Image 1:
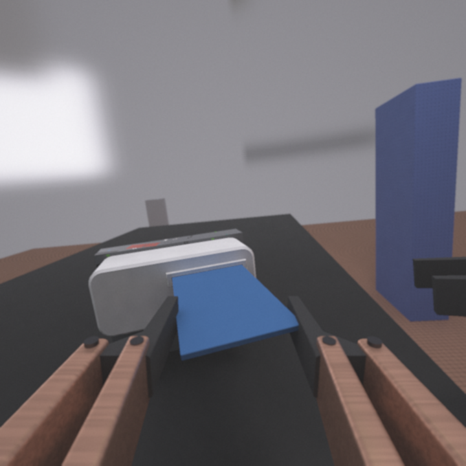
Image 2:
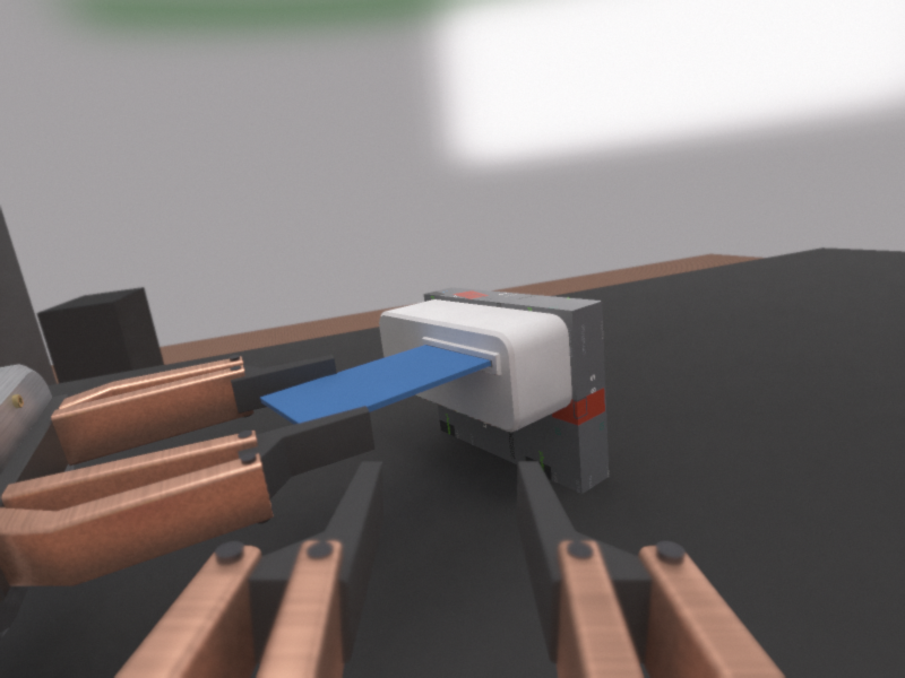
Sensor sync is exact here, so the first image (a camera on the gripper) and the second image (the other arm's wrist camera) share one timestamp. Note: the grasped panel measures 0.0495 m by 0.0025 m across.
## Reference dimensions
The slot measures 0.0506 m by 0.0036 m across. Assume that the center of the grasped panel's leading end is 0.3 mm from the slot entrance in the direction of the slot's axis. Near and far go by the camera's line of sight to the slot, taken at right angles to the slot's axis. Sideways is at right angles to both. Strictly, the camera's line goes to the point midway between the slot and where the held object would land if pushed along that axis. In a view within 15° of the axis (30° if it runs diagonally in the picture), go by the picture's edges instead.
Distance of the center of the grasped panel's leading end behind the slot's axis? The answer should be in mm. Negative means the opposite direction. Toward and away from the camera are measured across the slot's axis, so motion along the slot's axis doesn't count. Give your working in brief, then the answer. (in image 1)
Image 1: tip at [208, 272], slot at [208, 273]
Image 2: tip at [455, 354], slot at [456, 355]
Let g be the gap along the axis, d the offset away from image 1's camera, and s the offset to the right in image 1
s ≈ 0.1 mm
In image 1 it looks -0.4 mm out along the axis: 0.34 g + 0.94 d = -0.4
In image 2 it looks 0.2 mm out along the axis: 0.82 g + 0.01 d - 0.58 s = 0.2
Solving: g = 0.3 mm, d = -0.5 mm
So: -0.5
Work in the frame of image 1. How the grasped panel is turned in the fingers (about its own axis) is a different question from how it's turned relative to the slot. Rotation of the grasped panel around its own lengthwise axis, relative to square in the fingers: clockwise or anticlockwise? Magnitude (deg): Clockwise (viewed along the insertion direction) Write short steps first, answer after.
Across its tip, its midline runs from [172, 279] to [241, 266]
Square in the fingers, that would run from [171, 275] to [242, 269]
So it's rolled about 6° anticlockwise
So: 6° anticlockwise
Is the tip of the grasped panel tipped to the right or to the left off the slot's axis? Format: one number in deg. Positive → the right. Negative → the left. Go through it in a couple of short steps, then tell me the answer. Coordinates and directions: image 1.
Tip at [208, 272]
50 mm back along its center line: [224, 302]
If it were straight, that would be at [223, 301]
The difference has a component of 0.2 px to the right
At about 1.96 px/mm, that's 0.2 / 1.96 = 0.1 mm
Its tail end leans asin(0.1 / 50) = 0° that way
So: 0
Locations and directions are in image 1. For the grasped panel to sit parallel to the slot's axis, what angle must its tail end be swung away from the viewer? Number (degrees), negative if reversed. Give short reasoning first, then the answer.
If it were straight, the grasped panel would be seen about 20° from end-on
It's seen about 20° from end-on
Its tail end leans 20 - 20 = 0°
So: 0
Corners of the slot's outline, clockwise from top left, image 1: [171, 277], [242, 264], [243, 268], [172, 282]
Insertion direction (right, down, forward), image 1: [-0.25, -0.16, 0.96]
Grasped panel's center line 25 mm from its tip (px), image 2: [413, 369]
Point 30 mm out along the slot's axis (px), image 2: [404, 372]
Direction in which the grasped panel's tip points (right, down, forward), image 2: [0.78, -0.25, 0.58]
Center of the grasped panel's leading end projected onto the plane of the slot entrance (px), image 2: [456, 354]
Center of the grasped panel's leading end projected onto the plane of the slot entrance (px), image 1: [208, 272]
